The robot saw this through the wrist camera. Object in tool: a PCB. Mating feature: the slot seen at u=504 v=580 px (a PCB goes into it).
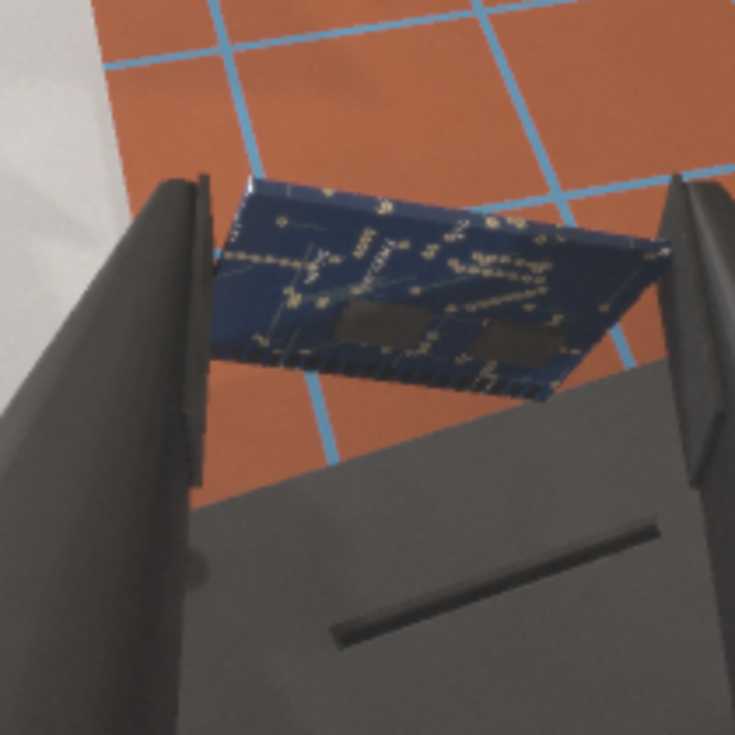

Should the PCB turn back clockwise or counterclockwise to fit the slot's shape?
counterclockwise
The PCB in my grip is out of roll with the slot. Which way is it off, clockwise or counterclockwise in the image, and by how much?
Clockwise, by 21°.
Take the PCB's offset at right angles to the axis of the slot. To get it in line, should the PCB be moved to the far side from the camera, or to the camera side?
To the camera side, 9.2 mm.
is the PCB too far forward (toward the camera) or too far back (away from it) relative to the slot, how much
too far back, 9.2 mm
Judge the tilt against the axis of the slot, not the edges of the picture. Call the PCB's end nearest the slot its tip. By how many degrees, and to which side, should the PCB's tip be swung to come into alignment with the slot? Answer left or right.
16 degrees, right
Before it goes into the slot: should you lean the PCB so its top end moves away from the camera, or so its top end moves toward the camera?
away
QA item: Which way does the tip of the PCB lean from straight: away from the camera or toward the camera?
The tip leans 10° away from the camera.
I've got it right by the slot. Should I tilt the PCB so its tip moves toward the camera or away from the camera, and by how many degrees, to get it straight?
Tip toward the camera, 10°
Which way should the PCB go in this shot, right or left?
It should go right.
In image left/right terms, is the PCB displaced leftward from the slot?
Yes
